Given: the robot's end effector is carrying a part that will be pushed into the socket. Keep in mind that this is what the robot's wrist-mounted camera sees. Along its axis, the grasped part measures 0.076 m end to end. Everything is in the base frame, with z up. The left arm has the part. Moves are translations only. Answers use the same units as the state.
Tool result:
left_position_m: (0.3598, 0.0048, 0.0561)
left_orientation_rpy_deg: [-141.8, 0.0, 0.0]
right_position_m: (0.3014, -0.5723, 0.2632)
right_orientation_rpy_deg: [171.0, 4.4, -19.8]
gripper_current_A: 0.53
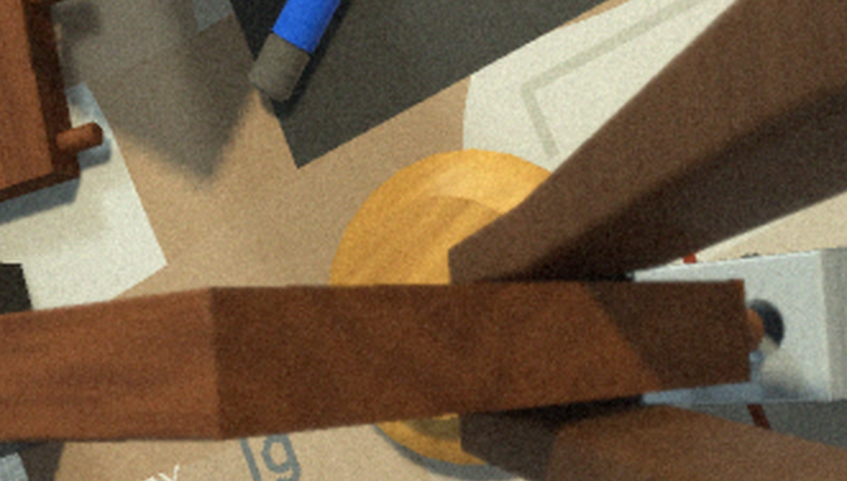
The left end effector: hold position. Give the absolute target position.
(0.3598, 0.0048, 0.0561)
